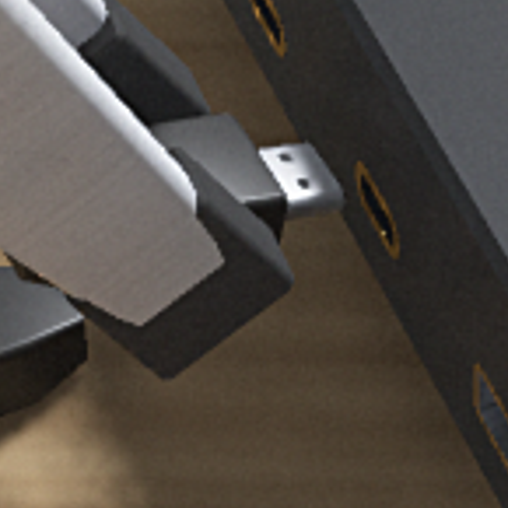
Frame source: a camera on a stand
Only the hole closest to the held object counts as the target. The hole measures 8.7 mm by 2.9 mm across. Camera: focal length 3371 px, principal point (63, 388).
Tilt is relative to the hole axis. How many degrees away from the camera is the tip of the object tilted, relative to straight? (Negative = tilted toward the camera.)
12.7°
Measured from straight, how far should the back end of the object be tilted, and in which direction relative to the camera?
12.7°, away from the camera
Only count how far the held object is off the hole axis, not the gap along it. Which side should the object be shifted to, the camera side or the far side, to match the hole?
The far side, 4.2 mm.
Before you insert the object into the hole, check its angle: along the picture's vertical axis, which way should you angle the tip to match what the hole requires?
Up
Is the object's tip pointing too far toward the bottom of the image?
Yes
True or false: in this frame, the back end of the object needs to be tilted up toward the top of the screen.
False
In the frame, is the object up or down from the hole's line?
It's up from the line in the frame.
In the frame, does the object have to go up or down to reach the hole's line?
It has to go down in the frame.
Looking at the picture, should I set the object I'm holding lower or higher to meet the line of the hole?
lower
